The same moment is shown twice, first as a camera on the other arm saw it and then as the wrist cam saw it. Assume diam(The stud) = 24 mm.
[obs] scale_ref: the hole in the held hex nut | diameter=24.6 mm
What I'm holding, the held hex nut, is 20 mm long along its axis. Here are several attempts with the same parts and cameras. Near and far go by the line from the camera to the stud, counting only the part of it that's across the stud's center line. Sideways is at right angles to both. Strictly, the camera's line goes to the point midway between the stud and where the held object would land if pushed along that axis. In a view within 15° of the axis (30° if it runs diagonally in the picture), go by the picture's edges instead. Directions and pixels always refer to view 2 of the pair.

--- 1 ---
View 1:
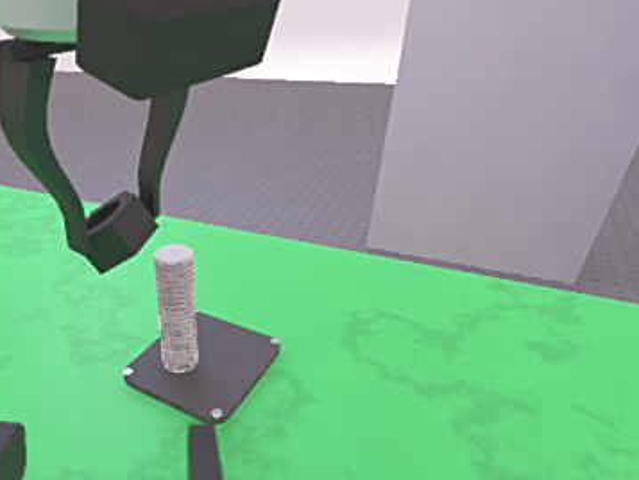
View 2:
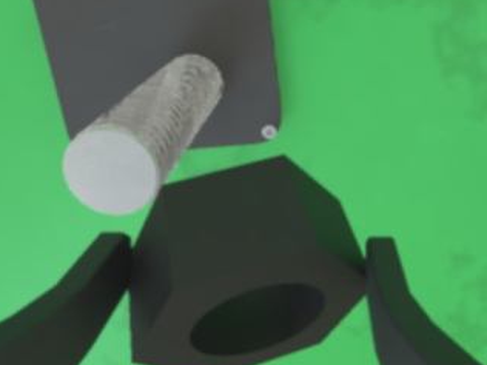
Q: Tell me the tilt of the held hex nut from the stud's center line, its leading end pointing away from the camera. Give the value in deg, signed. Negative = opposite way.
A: -12
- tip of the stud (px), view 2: [110, 173]
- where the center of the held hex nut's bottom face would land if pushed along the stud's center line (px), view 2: [248, 188]
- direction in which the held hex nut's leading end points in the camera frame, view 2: [-0.30, -0.65, 0.69]

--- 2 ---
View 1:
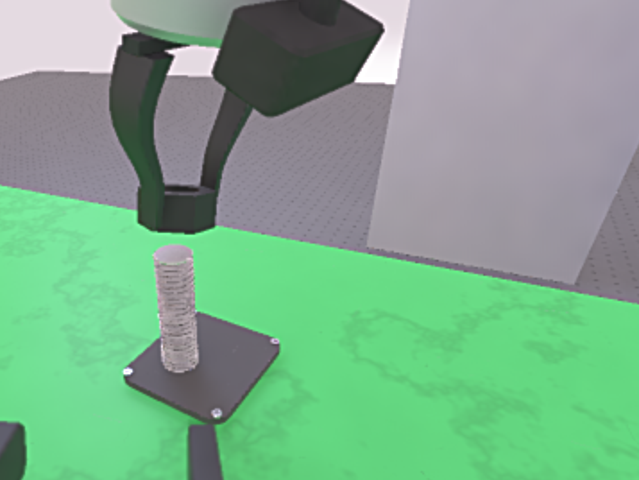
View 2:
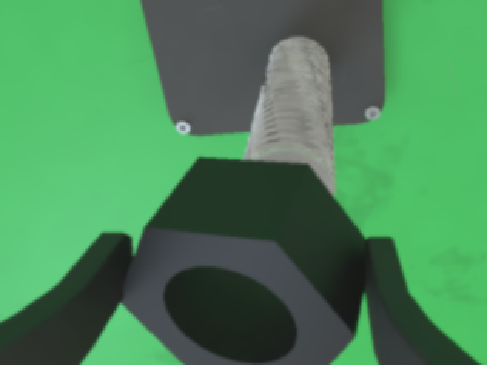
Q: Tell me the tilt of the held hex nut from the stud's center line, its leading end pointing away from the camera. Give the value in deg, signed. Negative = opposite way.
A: -5
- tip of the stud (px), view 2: [286, 190]
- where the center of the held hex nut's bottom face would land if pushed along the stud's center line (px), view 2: [273, 189]
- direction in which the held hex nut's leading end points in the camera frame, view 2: [0.23, -0.48, 0.84]

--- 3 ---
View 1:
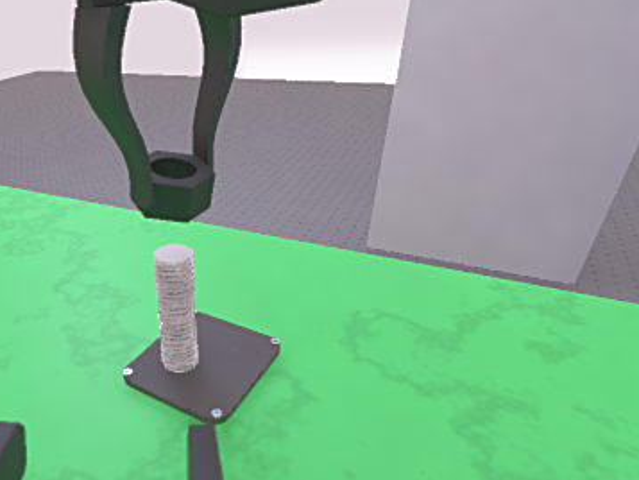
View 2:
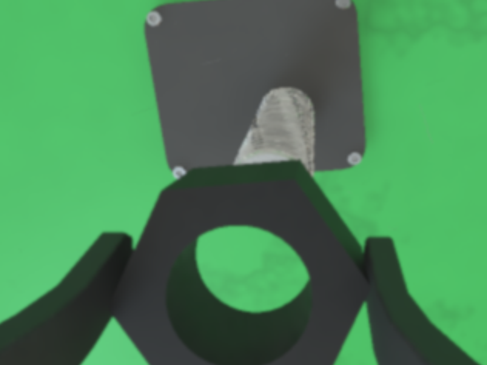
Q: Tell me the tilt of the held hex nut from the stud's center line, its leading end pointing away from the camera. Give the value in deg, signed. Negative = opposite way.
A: 10
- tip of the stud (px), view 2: [269, 192]
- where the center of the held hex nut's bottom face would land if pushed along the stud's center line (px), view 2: [269, 192]
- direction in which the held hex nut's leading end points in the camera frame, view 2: [0.01, -0.06, 1.00]
